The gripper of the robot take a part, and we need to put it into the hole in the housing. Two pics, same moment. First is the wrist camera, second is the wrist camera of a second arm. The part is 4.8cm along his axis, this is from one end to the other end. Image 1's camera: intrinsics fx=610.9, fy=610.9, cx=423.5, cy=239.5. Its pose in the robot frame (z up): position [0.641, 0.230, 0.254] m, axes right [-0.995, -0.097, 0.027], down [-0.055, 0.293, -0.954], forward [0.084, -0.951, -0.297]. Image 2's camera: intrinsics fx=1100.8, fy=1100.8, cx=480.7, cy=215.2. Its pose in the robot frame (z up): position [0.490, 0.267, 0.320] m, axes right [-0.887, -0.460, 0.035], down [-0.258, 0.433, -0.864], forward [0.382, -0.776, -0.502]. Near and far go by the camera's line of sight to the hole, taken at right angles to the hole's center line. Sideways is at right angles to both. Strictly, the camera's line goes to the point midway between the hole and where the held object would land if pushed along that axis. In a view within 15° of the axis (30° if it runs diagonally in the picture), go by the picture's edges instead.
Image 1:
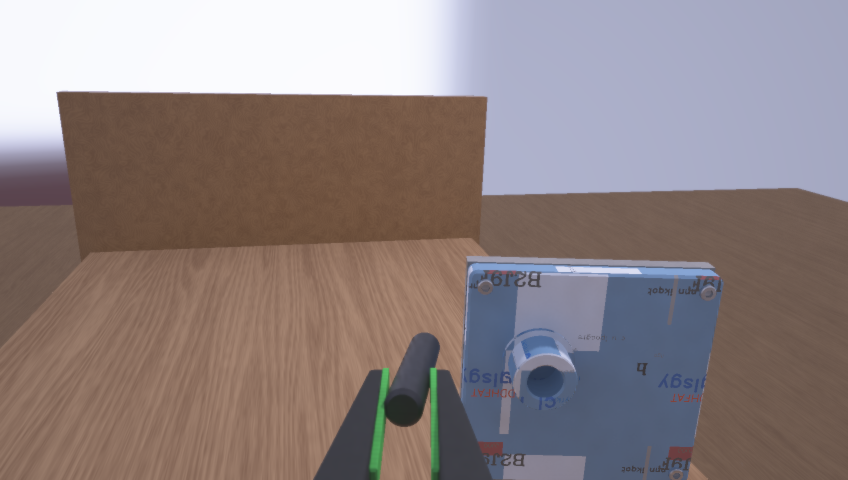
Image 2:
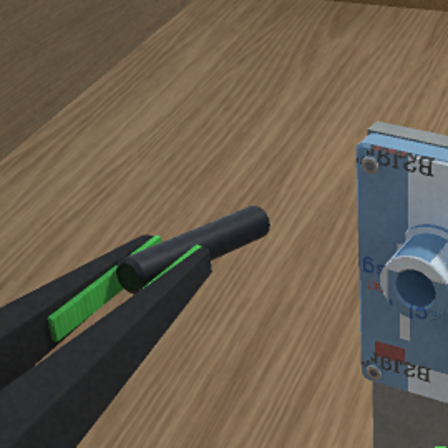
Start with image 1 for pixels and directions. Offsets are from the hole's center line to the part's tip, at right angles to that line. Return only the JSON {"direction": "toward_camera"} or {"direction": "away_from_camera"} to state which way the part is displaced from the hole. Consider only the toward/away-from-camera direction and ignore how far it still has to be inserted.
{"direction": "toward_camera"}

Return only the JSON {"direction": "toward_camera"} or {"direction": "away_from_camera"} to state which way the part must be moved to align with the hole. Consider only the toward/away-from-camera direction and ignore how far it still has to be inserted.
{"direction": "away_from_camera"}

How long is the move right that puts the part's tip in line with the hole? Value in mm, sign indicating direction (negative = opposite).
34.2

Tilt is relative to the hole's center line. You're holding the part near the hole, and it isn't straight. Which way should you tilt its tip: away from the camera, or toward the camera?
toward

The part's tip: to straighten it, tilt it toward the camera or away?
Toward, by 11.4°.

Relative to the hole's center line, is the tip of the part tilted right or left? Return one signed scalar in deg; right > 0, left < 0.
3.6

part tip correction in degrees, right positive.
-3.6
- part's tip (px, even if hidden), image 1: [425, 346]
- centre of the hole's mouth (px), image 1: [545, 382]
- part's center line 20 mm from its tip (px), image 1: [417, 368]
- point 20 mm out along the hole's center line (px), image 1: [558, 418]
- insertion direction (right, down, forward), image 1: [0.00, -0.30, 0.95]
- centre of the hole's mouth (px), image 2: [414, 289]
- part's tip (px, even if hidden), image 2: [258, 220]
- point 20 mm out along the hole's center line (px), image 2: [381, 329]
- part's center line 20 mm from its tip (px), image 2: [208, 242]
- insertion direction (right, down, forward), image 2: [0.38, -0.45, 0.81]
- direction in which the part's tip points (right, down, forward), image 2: [0.46, -0.27, 0.85]
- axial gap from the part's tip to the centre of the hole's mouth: 12.7 mm
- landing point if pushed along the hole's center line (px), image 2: [283, 199]
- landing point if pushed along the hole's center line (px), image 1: [425, 327]
